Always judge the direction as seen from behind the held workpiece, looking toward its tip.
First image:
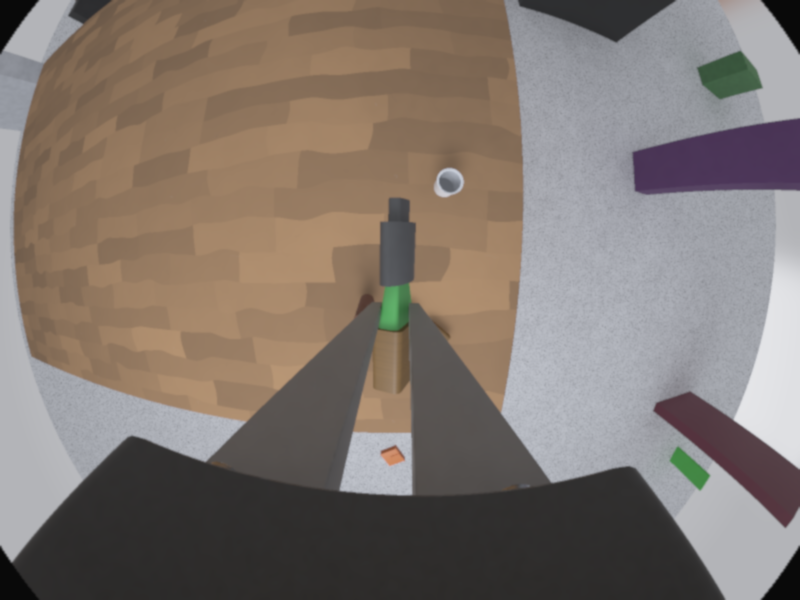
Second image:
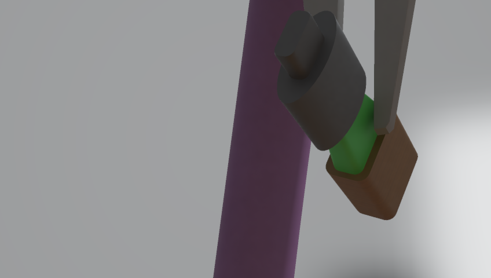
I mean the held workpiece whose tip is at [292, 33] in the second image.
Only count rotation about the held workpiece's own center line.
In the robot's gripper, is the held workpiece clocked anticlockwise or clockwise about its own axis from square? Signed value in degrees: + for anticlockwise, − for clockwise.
21
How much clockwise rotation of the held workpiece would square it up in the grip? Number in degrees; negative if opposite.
21
